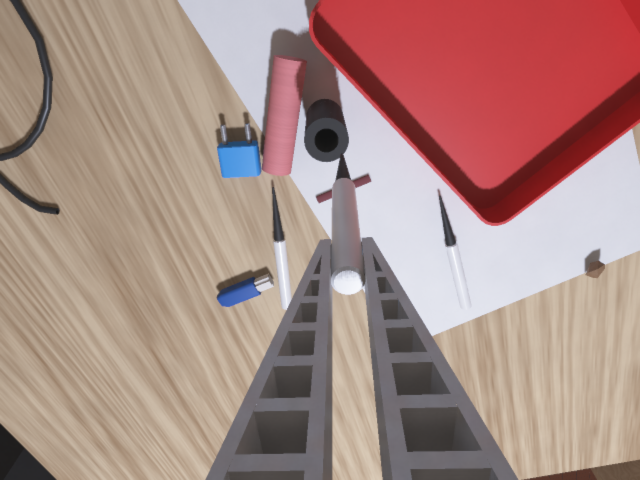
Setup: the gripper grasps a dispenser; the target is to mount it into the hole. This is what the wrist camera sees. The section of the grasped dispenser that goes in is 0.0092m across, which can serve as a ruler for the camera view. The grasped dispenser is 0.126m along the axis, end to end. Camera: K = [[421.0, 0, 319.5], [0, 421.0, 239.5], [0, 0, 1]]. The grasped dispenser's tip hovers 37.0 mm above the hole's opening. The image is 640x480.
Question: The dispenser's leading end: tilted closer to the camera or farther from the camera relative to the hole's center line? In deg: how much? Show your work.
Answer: If it were straight, the dispenser would be seen about 18° from end-on
It's seen about 18° from end-on
Its rear end leans 18 - 18 = 0°
Final answer: 0°

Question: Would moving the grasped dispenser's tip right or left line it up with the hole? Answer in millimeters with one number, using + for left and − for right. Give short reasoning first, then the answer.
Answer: Leading end at (342,154), hole at (326,140)
Gap along the axis ≈ 37.0 mm
Pushed straight in, it lands at (339,137)
Its miss has a component of 12.8 px right
Scale that way ≈ 1.53 px/mm
Offset = 12.8 / 1.53 = 8.4 mm
Final answer: 8.4

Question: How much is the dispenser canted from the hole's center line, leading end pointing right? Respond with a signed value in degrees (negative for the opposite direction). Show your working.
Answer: Leading end at (342,154)
50 mm back along its center line: (343,188)
If it were straight, that would be at (347,187)
The difference has a component of 4.1 px left
At about 2.12 px/mm, that's 4.1 / 2.12 = 1.9 mm
Its rear end leans asin(1.9 / 50) = 2° that way, so its leading end points right
Final answer: 2
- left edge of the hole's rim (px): (314,142)
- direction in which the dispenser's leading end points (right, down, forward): [0.03, -0.50, 0.87]
